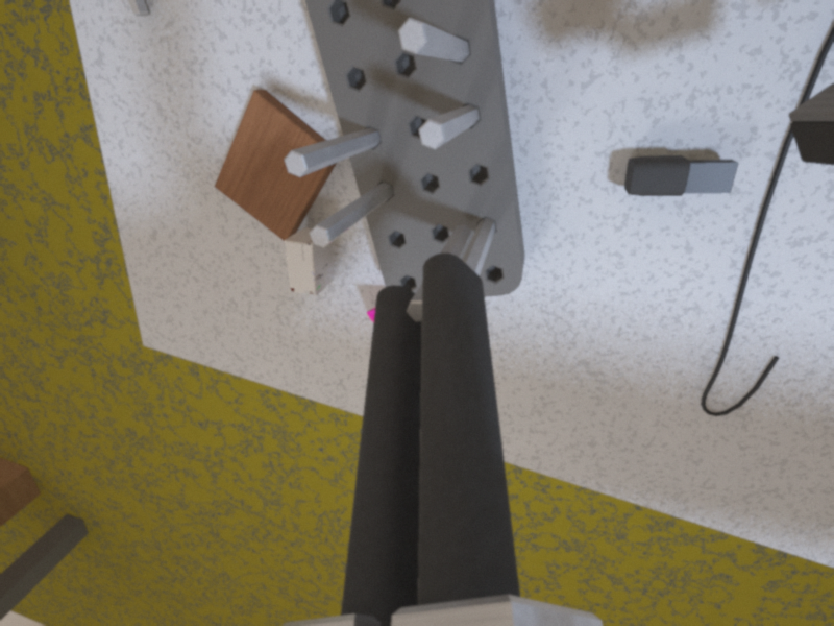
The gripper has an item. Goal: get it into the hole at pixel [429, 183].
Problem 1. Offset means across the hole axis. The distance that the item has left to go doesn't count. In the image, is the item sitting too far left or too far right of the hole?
Right
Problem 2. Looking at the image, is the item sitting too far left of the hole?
No
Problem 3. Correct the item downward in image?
No
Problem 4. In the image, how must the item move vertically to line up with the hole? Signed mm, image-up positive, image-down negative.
+19.5 mm
